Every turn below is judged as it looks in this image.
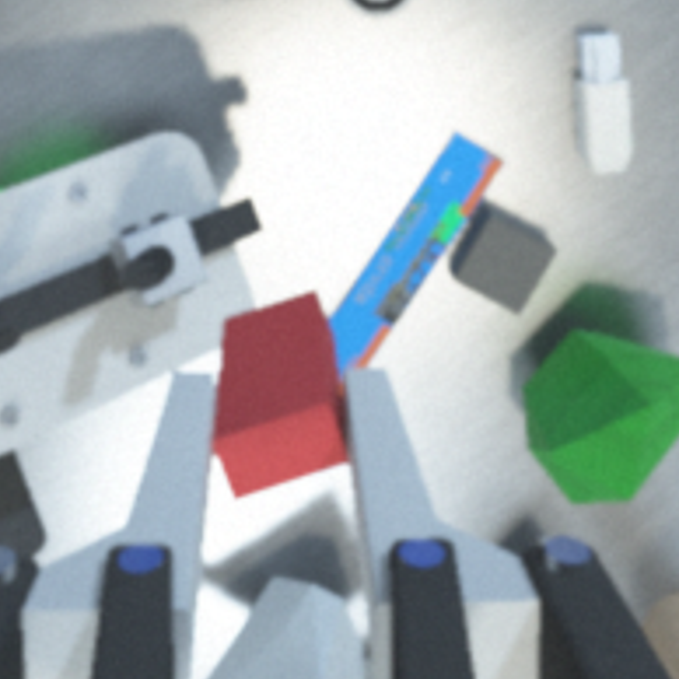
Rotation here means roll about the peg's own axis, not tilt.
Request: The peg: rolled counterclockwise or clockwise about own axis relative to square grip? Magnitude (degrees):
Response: 19 degrees counterclockwise
